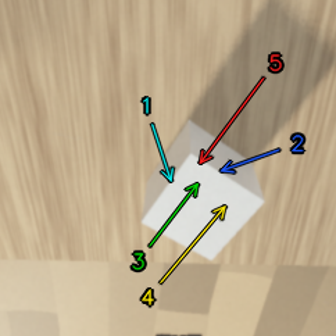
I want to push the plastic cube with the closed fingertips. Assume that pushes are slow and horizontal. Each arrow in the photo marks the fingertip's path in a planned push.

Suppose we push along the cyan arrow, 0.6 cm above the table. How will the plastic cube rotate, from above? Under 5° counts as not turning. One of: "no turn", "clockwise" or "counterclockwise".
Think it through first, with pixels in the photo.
The push goes from [152, 124] to [170, 180].
In the photo, it goes mostly down.
The center of mass is at [200, 190]. Projected to the push's height, it's at [199, 178].
The push's line passes left of the center of mass.
Pushing down, left of the center of mass, turns it counterclockwise.
Answer: counterclockwise
